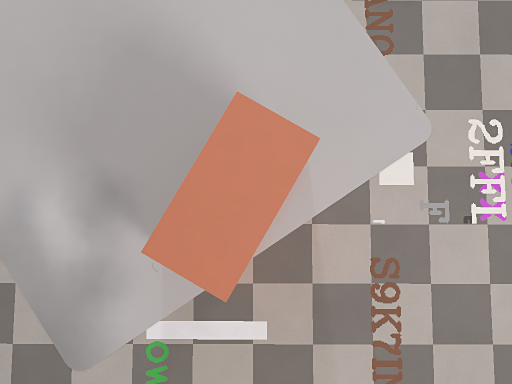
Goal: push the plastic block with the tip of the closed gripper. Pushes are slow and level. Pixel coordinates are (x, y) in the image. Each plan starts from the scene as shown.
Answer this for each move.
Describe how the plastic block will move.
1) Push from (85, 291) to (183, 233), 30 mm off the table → It slides along with almost no turn.
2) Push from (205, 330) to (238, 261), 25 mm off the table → It slides, and turns counterclockwise by about 10° (seen from above).
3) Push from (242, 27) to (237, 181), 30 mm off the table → It slides along with almost no turn.
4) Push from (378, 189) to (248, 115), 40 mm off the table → It slides, and turns counterclockwise by about 45° (seen from above).
